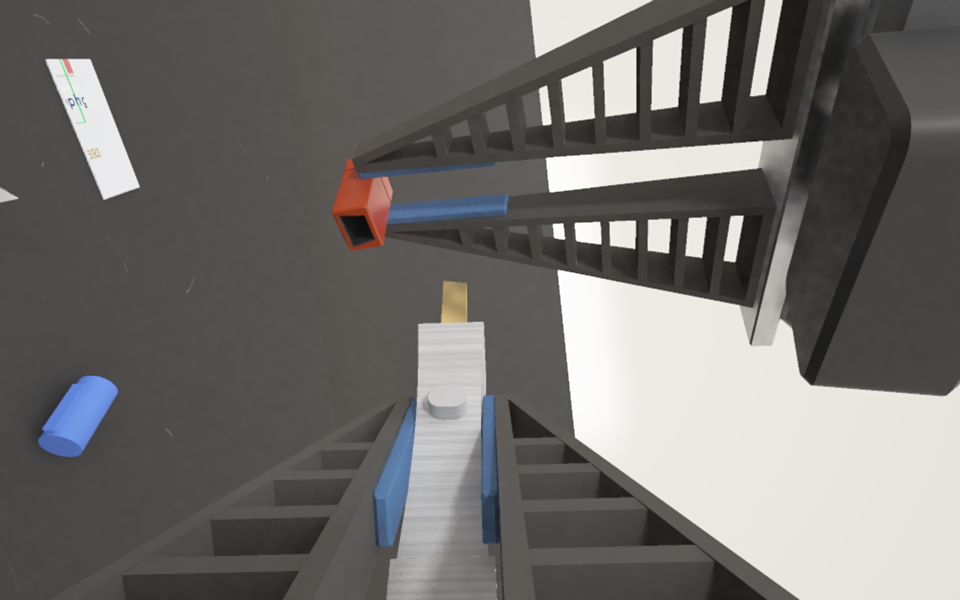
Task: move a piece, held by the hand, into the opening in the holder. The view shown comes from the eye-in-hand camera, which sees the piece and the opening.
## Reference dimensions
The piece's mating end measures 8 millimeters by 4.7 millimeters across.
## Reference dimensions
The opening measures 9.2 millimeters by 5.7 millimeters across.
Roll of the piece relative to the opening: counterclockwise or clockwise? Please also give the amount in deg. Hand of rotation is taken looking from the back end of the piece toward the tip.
clockwise, 9.5 deg
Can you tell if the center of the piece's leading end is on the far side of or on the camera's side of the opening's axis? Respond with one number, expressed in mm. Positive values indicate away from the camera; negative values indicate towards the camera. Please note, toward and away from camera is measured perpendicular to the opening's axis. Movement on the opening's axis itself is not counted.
-6
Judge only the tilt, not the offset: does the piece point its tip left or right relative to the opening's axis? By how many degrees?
0.0 deg
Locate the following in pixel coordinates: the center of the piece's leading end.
(456, 294)
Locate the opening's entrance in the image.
(357, 229)
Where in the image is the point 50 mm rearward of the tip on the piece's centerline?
(449, 539)
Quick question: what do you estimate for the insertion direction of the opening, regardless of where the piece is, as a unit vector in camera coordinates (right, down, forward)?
[-0.01, -0.71, 0.70]
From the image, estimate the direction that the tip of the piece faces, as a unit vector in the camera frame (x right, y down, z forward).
[-0.01, -0.71, 0.70]
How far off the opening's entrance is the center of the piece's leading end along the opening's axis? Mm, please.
24 mm
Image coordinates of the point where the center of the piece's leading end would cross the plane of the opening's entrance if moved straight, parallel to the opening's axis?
(458, 223)
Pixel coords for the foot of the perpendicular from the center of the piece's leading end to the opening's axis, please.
(341, 300)
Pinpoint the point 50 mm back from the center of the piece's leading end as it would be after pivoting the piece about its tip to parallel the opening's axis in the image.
(449, 539)
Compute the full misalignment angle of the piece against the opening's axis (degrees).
0.0 deg
